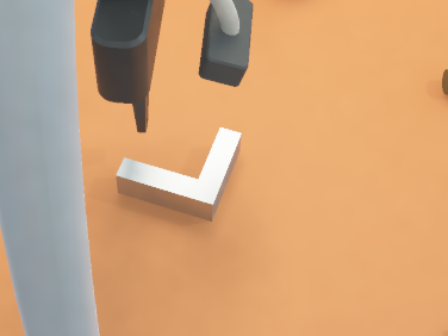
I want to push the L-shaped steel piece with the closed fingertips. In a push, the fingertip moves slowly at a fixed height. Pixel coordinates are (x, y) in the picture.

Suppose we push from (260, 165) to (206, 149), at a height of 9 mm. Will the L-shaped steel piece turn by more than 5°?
Yes
